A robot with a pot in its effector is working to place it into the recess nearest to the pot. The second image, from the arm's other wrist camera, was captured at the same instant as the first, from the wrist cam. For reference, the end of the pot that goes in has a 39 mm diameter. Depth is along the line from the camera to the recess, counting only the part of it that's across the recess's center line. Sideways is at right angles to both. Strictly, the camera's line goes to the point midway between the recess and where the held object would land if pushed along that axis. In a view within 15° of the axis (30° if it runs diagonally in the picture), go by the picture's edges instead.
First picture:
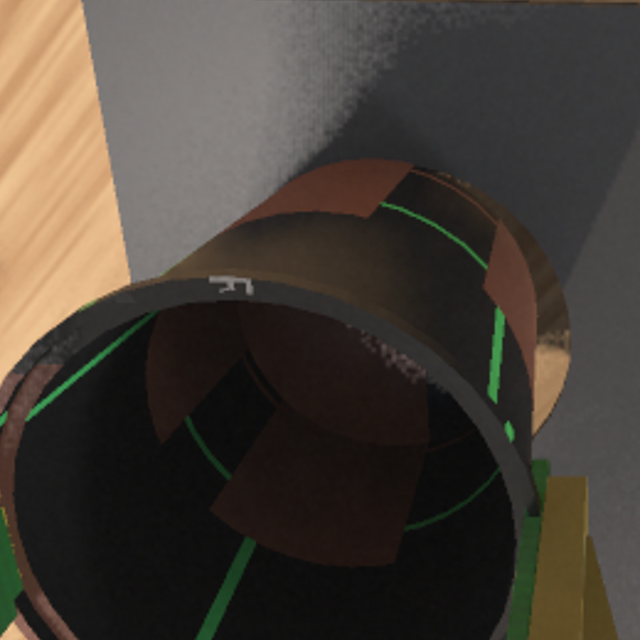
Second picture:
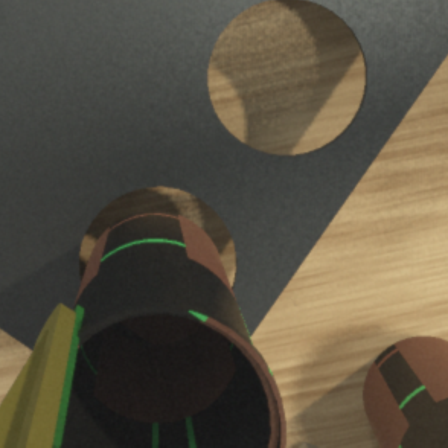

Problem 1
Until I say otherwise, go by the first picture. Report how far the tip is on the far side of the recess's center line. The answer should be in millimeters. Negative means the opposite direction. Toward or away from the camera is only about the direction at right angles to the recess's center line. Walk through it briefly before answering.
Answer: The first picture: tip at [385, 312], recess at [397, 337]
The second picture: tip at [154, 278], recess at [157, 265]
Let g be the gap along the axis, d the offset away from the first picture's camera, and s the offset to the right in the first picture
s ≈ -2.8 mm
In the first picture it looks -2.2 mm out along the axis: 0.39 g + 0.92 d + 0.02 s = -2.2
In the second picture it looks 3.3 mm out along the axis: 0.42 g - 0.39 d - 0.82 s = 3.3
Solving: g = 0.2 mm, d = -2.4 mm
=> -2.4
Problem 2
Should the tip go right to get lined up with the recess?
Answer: Yes
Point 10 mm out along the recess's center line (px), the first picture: [384, 366]
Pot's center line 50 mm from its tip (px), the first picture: [290, 494]
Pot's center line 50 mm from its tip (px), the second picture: [158, 397]
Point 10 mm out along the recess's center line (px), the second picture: [158, 282]
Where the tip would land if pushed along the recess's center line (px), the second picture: [154, 278]
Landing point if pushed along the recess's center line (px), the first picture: [385, 312]
